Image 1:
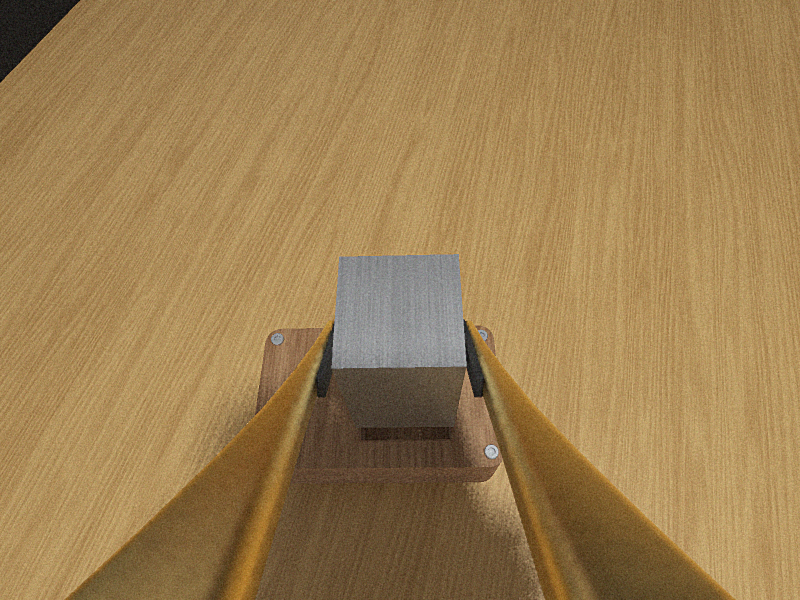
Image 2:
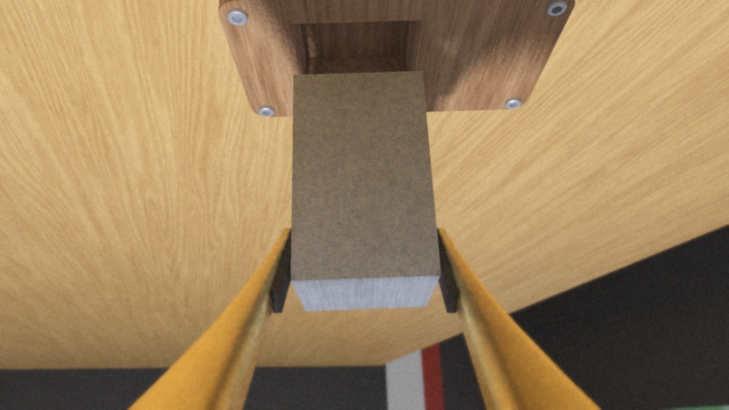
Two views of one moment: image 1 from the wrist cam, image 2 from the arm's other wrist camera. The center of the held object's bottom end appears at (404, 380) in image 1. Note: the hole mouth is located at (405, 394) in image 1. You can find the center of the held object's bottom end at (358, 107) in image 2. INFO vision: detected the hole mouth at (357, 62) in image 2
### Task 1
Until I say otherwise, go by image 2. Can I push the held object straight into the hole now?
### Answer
Yes. It's lined up and straight, so guide it straight in.
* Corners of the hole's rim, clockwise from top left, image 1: (363, 355), (447, 353), (451, 438), (360, 439)
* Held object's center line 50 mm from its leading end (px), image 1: (399, 321)
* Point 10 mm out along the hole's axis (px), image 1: (405, 386)
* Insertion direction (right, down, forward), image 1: [0.04, 0.49, 0.87]
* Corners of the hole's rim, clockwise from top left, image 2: (293, 26), (418, 22), (409, 92), (305, 95)
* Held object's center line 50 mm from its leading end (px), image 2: (364, 265)
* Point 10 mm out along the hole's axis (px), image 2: (358, 89)
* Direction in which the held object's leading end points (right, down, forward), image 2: [-0.04, -0.93, 0.37]
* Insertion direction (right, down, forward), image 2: [-0.04, -0.93, 0.37]
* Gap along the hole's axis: 16.7 mm
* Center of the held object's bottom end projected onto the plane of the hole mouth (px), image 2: (357, 62)
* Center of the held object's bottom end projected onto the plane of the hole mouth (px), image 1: (405, 394)
